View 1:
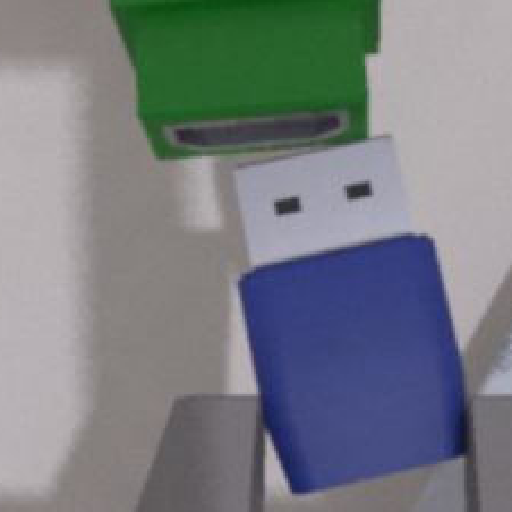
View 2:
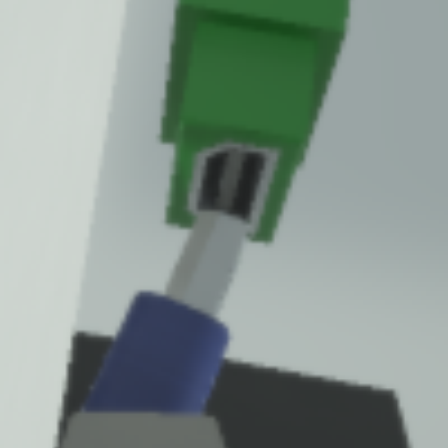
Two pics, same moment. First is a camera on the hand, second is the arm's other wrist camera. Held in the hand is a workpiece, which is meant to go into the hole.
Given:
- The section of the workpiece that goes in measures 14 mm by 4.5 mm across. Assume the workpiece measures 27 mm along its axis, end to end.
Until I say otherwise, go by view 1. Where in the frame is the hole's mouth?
(258, 132)

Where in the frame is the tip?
(312, 153)

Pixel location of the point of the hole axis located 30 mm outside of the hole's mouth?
(280, 491)

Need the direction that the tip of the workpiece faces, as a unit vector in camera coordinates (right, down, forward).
[-0.21, -0.95, 0.22]

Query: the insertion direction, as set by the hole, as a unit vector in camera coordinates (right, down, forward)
[-0.10, -0.89, 0.45]

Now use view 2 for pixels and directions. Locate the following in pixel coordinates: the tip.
(220, 236)

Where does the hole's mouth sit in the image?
(228, 188)

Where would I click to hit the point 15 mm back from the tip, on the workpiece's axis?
(153, 392)

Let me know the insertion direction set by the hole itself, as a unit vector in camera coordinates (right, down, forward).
[0.18, -0.83, 0.52]

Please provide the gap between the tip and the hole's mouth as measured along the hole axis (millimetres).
2.5 mm

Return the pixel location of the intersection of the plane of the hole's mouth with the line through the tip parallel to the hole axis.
(224, 212)

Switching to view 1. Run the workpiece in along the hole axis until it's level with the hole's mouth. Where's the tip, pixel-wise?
(310, 127)

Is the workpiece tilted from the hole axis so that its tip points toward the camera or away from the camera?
Toward

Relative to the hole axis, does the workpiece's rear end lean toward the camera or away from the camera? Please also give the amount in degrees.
Away, 13 degrees

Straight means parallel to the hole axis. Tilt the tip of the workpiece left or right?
Right
